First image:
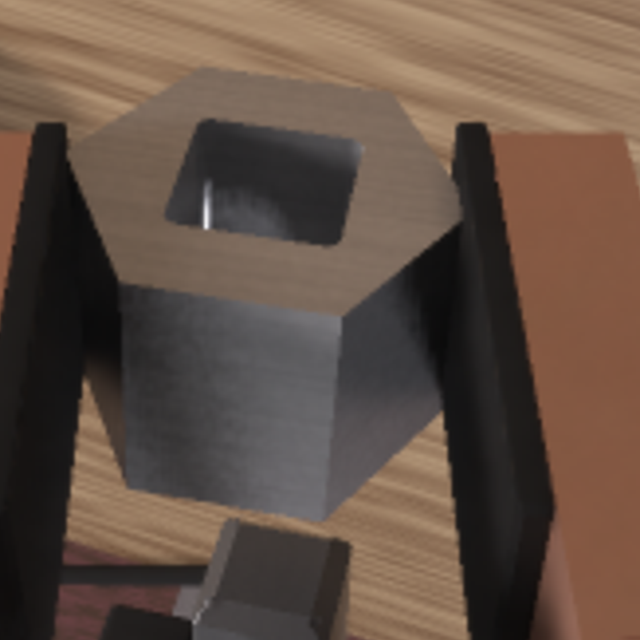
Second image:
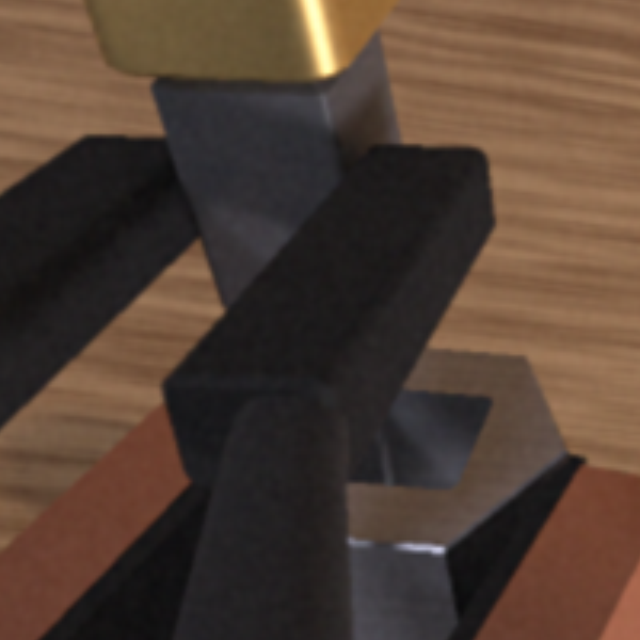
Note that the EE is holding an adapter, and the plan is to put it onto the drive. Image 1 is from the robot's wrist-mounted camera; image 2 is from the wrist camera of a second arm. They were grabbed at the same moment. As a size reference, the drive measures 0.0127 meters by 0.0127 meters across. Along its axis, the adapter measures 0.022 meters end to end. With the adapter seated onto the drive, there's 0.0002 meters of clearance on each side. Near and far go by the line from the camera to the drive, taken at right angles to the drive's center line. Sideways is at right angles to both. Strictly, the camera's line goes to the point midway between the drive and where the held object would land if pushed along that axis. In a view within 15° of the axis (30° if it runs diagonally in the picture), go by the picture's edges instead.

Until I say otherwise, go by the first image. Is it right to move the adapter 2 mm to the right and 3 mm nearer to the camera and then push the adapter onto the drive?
Not yet. Tilt the adapter's tail end 2.0° to the left, pivoting on its leading end. Roll it 3.1° clockwise, as seen from its tail end. Then make that move, and guide it straight on.
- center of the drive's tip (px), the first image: x=273, y=568
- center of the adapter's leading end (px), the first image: x=256, y=386
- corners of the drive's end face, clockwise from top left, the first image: x=233, y=514, x=341, y=535, x=317, y=626, x=203, y=603
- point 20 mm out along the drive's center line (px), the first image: x=275, y=419
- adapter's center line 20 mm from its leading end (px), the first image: x=265, y=201
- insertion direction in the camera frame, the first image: [0.00, 0.73, 0.68]
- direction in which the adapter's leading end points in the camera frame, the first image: [-0.04, 0.73, 0.68]
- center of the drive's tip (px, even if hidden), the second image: x=330, y=284
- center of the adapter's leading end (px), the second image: x=409, y=436
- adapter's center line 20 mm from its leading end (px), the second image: x=436, y=571
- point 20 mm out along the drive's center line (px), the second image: x=374, y=452
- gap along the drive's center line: 20 mm
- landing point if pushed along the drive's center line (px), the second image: x=368, y=265
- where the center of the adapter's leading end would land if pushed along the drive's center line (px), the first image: x=257, y=539
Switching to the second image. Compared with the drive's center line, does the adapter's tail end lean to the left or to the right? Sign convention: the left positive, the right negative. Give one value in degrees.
1.4
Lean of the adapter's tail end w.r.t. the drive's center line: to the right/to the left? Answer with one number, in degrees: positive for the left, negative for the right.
1.4
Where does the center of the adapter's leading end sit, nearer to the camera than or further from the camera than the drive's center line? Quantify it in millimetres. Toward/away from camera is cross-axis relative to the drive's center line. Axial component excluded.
further, 2 mm
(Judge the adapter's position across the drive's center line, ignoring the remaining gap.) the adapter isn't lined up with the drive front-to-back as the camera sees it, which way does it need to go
forward, toward the camera
